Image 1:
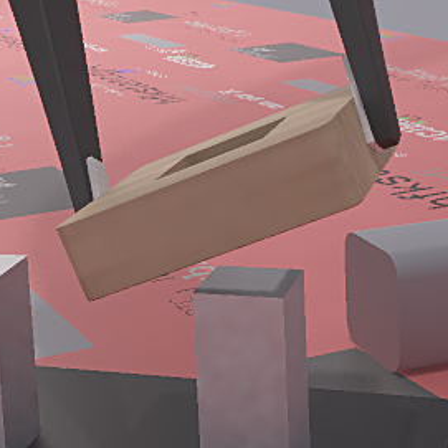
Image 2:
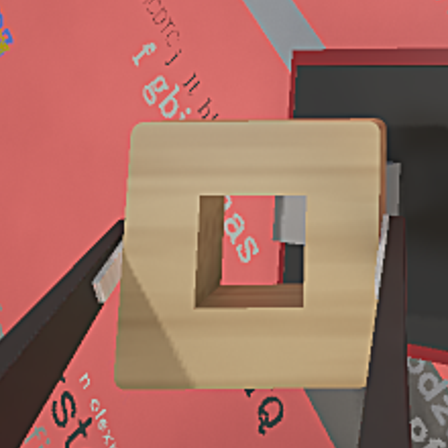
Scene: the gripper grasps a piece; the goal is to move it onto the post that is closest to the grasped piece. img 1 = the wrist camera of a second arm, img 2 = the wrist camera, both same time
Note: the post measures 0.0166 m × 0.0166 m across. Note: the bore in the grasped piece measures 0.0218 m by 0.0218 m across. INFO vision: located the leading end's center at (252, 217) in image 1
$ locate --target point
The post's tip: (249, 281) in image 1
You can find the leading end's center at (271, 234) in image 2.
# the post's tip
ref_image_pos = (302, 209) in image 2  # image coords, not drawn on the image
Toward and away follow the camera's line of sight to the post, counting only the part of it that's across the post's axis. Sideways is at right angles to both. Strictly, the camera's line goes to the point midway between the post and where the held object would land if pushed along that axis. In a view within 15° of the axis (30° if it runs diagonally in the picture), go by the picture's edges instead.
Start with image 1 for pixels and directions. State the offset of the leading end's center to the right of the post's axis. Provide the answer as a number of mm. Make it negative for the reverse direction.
1.1
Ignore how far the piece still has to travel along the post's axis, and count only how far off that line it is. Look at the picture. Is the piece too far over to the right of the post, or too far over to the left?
right
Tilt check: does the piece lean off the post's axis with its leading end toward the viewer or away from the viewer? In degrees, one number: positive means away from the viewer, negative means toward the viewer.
-6
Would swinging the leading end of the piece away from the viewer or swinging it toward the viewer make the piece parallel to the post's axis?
away
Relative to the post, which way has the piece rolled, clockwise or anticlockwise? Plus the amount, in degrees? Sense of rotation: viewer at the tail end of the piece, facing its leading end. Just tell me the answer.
anticlockwise, 1°
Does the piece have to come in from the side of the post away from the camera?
Yes
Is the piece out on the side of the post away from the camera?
Yes
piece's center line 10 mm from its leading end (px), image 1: (230, 167)
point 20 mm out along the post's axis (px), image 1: (244, 174)
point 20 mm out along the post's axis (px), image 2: (246, 225)
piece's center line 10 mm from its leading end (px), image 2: (257, 245)
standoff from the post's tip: 10.9 mm
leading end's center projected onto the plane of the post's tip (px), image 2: (300, 224)
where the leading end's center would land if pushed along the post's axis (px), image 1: (255, 274)
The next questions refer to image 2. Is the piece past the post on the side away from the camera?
Yes
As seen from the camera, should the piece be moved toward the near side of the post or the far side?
near
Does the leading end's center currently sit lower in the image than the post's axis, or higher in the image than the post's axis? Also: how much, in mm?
lower, 3.4 mm
